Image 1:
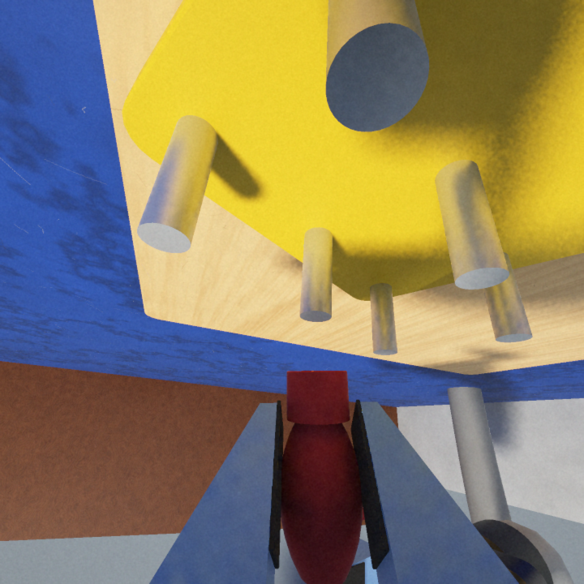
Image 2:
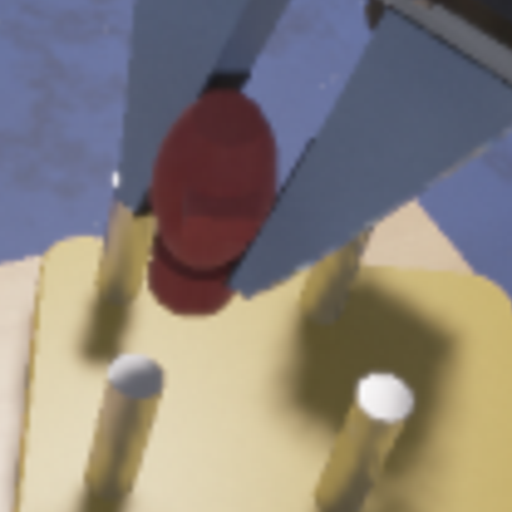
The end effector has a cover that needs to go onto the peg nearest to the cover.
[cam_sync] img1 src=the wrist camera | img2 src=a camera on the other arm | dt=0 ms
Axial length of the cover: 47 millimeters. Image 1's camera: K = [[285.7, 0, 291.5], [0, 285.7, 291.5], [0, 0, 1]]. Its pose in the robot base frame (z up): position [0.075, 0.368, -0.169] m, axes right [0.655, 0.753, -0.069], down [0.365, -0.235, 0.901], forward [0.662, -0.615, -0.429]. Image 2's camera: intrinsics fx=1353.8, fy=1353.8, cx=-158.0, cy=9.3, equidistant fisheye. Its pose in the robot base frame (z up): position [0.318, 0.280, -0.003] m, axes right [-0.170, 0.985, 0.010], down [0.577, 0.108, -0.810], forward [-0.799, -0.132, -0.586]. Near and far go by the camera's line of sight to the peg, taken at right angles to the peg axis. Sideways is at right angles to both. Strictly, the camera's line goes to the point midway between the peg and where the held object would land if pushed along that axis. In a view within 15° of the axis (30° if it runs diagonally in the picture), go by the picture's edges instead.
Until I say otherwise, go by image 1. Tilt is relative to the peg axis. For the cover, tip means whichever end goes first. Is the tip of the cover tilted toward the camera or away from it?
toward
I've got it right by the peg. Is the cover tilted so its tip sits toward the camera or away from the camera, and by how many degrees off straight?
Tip toward the camera, 10°
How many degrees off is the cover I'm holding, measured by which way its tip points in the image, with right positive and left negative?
-4°
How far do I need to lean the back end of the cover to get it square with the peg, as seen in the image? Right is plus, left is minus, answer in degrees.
-4°
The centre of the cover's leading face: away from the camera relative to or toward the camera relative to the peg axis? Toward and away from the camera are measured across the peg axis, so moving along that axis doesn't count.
Toward
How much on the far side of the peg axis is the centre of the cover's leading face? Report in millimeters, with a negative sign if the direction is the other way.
-10
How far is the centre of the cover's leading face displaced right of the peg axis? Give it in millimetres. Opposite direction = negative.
1
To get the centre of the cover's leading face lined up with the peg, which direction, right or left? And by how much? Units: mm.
Left, 1 mm
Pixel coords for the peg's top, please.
[315, 316]
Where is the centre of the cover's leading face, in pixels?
[316, 370]
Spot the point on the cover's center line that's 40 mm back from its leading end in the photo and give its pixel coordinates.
[321, 536]
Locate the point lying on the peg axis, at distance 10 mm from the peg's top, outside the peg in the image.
[314, 344]
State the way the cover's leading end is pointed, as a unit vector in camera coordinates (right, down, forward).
[-0.01, -0.96, 0.26]
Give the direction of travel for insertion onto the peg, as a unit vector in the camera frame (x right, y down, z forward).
[0.07, -0.90, 0.43]
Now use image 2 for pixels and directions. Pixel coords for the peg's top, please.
[137, 376]
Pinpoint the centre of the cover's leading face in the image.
[192, 279]
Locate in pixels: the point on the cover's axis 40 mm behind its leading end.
[222, 145]
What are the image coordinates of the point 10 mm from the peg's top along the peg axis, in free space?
[146, 342]
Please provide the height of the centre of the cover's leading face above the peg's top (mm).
20 mm
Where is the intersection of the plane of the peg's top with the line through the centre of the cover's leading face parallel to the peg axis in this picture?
[172, 350]
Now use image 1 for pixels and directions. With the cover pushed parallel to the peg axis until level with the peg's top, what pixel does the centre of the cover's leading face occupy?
[318, 305]
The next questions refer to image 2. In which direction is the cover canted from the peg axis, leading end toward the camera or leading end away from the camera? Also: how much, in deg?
Away, 11°
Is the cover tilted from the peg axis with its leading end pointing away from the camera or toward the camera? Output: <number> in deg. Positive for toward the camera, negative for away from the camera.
-11
